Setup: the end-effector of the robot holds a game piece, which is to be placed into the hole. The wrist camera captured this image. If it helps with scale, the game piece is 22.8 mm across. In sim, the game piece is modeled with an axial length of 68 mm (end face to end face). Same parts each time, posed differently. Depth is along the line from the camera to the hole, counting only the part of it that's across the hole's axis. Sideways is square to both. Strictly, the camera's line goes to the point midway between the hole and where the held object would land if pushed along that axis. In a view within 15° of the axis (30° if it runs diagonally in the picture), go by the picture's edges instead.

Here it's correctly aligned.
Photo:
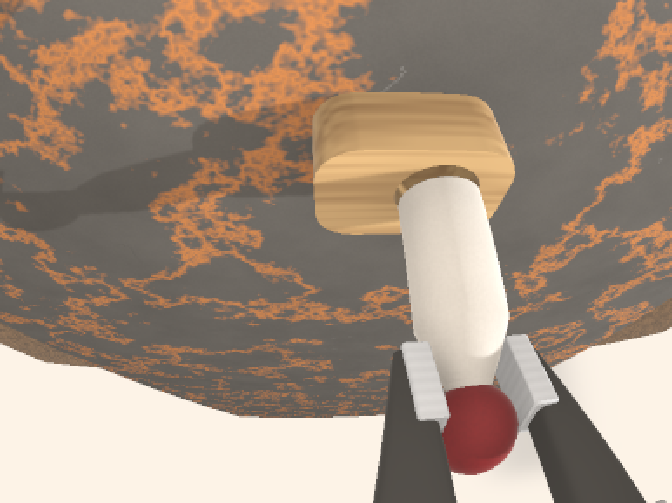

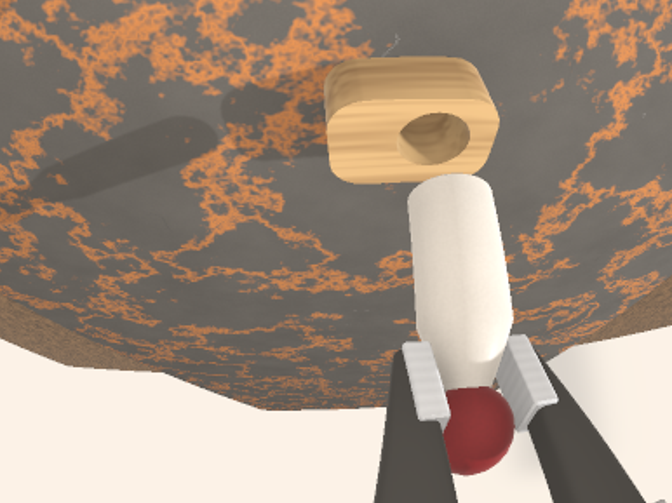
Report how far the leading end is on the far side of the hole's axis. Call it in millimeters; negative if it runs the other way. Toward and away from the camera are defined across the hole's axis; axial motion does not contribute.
-6.1
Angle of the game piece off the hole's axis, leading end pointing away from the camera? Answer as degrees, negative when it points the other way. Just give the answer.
-2
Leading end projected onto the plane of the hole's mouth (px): (431, 127)
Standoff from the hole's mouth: 26.1 mm

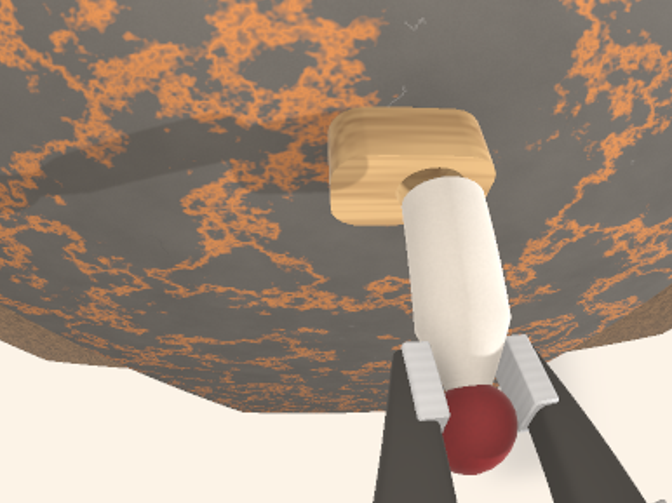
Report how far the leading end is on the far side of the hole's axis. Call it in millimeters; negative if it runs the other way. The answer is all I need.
-17.9
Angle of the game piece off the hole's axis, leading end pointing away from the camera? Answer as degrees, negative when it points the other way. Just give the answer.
0
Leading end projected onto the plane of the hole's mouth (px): (431, 154)
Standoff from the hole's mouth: 16.8 mm

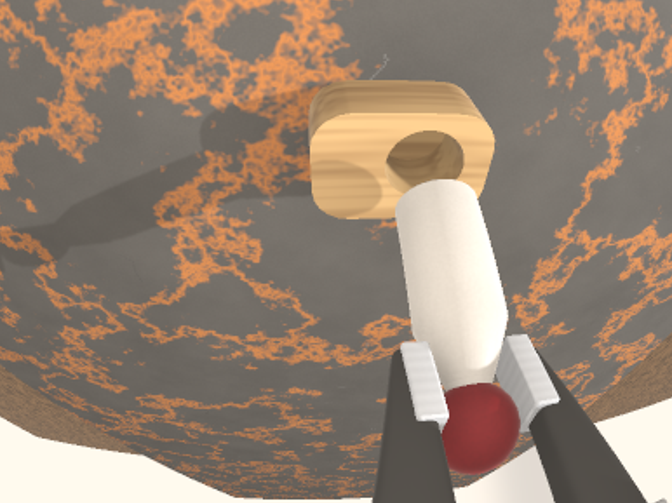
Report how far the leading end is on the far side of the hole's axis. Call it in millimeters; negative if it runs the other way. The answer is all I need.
2.9
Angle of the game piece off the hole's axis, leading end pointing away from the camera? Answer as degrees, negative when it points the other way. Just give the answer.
-10
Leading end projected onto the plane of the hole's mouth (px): (424, 173)
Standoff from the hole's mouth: 13.9 mm

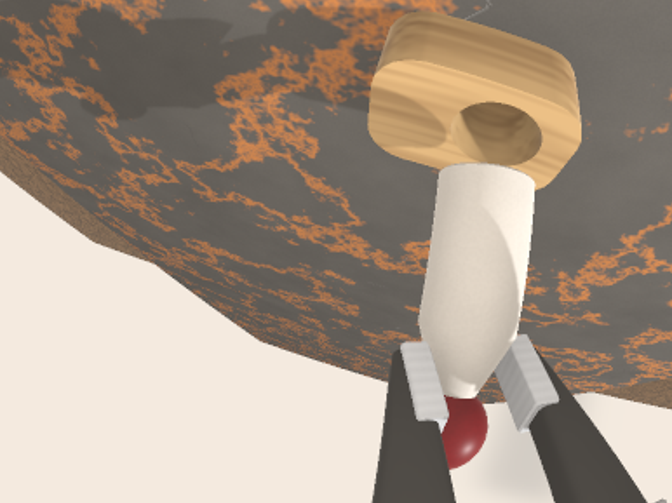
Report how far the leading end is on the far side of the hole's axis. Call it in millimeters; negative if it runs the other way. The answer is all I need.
-1.6
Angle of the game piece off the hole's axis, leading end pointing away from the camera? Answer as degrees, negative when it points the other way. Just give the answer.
-19
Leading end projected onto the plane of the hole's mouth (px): (491, 131)
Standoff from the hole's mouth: 14.4 mm

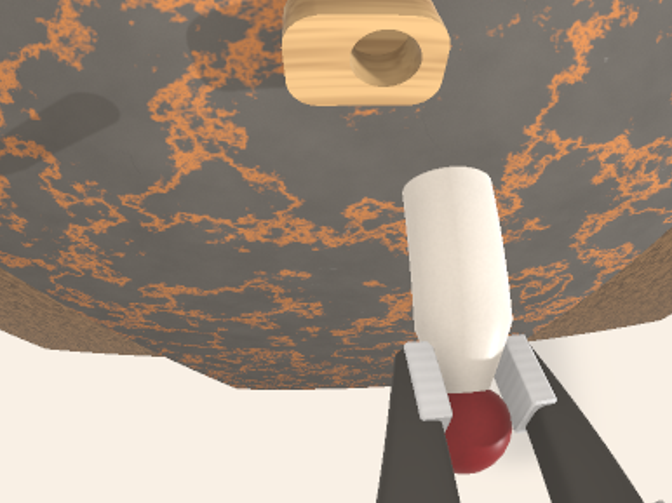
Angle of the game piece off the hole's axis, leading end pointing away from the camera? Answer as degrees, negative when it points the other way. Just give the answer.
-9
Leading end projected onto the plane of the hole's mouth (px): (411, 61)
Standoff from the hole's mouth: 51.3 mm

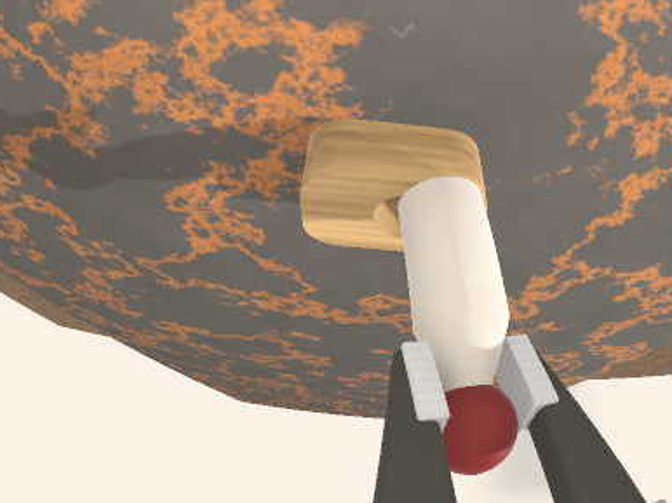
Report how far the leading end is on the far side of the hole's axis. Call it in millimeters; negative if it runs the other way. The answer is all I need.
-11.1
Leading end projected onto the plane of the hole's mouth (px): (439, 195)
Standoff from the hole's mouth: 1.9 mm

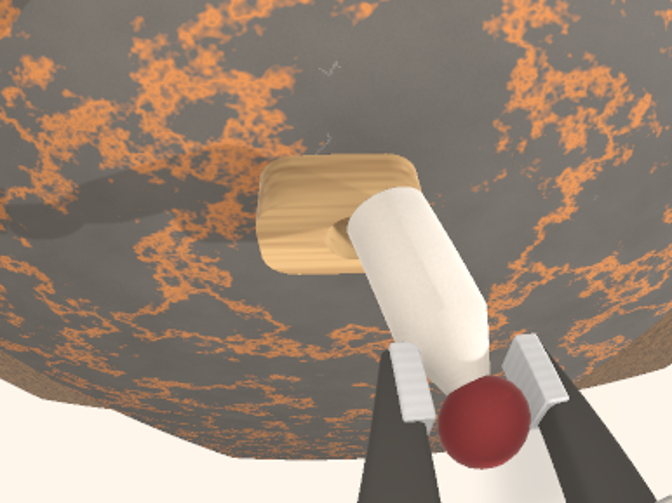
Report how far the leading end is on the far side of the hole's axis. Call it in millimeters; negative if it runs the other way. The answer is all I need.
-19.6
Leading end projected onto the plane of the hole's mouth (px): (382, 194)
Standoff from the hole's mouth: 7.9 mm
